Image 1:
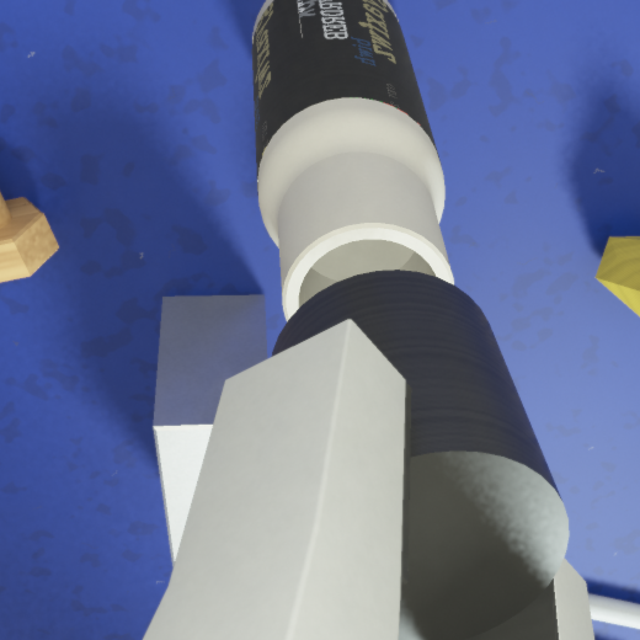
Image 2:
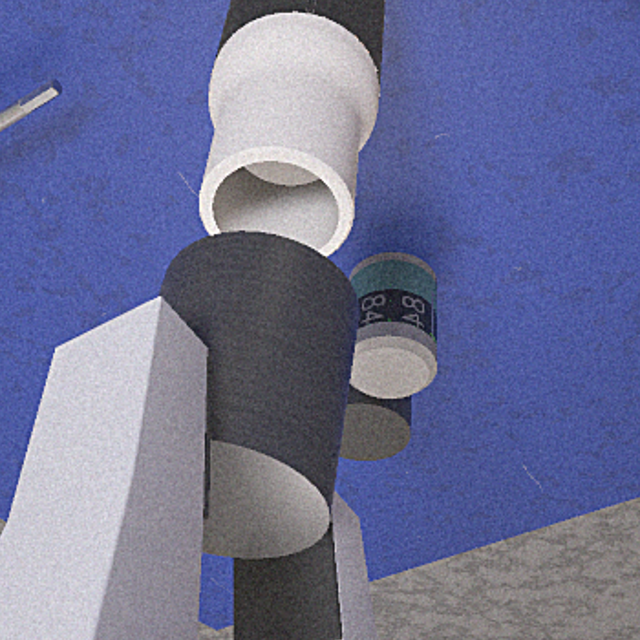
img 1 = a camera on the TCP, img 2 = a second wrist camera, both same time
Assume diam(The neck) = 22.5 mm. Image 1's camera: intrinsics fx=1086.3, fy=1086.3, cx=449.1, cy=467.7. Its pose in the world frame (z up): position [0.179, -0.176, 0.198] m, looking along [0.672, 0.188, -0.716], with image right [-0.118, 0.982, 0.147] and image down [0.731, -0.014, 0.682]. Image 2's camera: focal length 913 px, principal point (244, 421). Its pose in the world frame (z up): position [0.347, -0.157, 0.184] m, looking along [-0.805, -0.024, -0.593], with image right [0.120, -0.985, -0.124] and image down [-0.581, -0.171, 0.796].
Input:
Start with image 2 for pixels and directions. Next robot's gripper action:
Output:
Tilt the held cap's rear end 3° to the right and 2° toward the viewer, pivoting on its leading end. Move the held cap 1.7 mm toward the viewer. Then guide it straight on.
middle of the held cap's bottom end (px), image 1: (384, 368)
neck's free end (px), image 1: (369, 300)
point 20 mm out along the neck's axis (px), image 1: (385, 398)
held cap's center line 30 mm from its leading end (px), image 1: (432, 546)
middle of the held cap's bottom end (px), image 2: (260, 303)
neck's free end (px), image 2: (275, 213)
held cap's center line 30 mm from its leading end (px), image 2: (217, 492)
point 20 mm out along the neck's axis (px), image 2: (259, 314)
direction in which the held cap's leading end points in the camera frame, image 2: [0.18, -0.81, 0.56]
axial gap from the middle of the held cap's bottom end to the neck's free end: 16.4 mm
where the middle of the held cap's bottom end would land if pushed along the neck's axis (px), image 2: (273, 222)
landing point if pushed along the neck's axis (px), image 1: (371, 289)
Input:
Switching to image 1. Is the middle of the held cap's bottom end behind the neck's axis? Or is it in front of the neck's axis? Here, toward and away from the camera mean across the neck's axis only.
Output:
in front
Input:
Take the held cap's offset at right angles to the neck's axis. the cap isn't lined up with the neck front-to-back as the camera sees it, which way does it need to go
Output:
back, away from the camera
